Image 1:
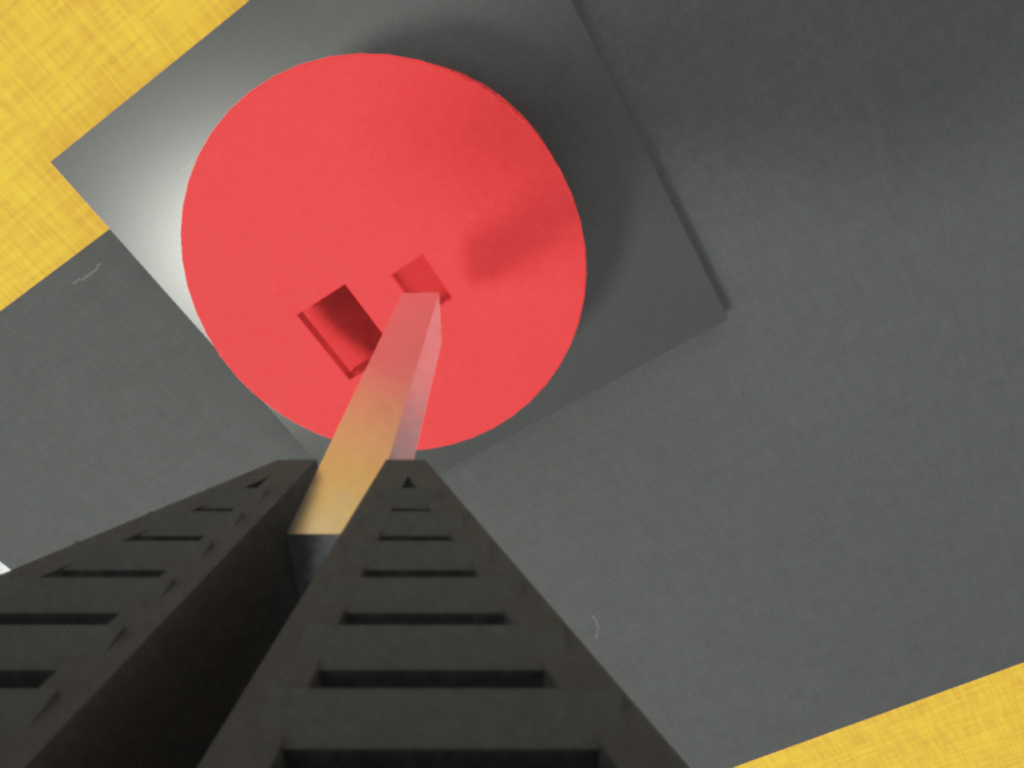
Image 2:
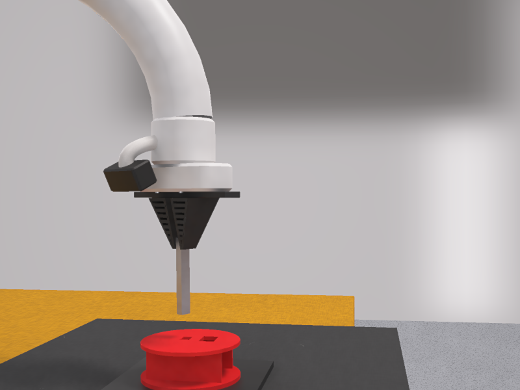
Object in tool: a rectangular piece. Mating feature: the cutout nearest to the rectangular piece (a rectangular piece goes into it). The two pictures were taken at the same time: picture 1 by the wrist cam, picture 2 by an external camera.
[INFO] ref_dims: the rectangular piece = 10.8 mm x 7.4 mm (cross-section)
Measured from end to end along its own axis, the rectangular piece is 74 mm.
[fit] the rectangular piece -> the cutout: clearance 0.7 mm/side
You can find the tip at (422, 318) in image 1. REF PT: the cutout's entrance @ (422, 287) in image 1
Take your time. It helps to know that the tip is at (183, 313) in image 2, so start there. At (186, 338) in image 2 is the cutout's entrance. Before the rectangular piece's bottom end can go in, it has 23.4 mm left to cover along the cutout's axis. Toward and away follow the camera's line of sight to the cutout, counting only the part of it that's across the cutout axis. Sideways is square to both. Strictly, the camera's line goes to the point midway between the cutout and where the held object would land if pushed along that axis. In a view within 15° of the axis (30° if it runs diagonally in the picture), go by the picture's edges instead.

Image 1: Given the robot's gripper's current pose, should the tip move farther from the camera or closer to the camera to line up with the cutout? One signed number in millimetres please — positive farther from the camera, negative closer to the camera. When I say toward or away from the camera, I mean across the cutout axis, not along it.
2
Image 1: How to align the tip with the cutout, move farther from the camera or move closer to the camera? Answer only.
farther
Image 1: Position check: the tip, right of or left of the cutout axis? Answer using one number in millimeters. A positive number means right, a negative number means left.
3
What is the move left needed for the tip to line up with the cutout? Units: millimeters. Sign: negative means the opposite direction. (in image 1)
3
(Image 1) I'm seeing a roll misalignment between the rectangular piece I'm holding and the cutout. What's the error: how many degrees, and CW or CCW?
31.7° CW
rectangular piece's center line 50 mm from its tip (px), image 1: (378, 446)
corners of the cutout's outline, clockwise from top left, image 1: (392, 275), (422, 255), (451, 298), (422, 316)
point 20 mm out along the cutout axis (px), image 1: (410, 314)
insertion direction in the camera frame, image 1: [0.00, -0.43, 0.90]
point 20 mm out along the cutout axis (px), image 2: (186, 317)
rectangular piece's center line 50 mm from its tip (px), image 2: (182, 262)
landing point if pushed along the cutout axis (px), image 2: (183, 337)
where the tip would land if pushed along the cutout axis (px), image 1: (434, 285)
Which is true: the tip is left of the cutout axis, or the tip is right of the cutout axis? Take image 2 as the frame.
left
